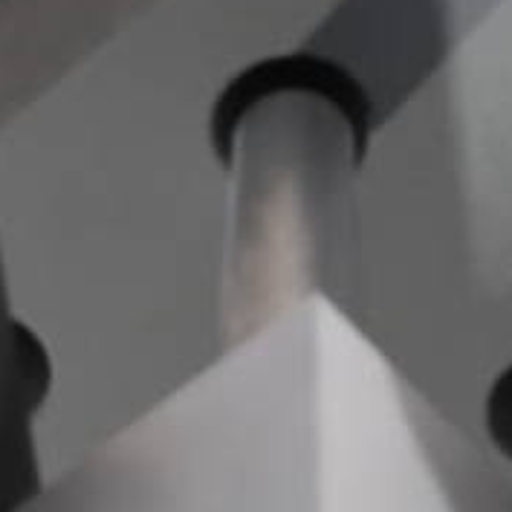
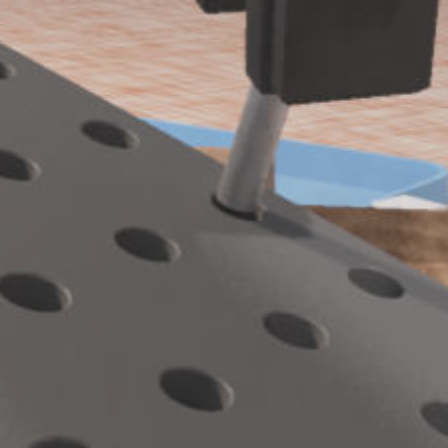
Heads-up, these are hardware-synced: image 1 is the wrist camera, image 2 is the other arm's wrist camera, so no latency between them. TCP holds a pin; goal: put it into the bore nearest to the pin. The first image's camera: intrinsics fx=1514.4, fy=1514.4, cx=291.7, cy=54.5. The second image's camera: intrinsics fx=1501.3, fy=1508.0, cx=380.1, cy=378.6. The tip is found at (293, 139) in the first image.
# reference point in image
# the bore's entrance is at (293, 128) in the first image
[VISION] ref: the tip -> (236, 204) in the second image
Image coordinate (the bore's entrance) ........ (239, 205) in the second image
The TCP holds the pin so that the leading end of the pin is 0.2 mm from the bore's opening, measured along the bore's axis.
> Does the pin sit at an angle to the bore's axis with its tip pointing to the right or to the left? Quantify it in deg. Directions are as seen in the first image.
0 degrees

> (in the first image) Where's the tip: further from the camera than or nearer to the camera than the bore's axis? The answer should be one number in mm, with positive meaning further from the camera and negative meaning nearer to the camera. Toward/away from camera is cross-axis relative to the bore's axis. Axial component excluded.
1
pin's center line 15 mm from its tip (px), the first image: (292, 289)
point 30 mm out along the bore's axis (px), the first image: (293, 496)
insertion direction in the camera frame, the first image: [0.00, -0.40, 0.92]
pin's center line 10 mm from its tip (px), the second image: (255, 143)
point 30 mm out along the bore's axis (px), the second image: (299, 17)
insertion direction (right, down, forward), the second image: [-0.33, 0.82, 0.47]
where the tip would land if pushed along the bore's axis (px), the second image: (235, 205)
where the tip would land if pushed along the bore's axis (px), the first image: (293, 138)

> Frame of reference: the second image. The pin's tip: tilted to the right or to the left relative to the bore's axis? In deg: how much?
0 degrees
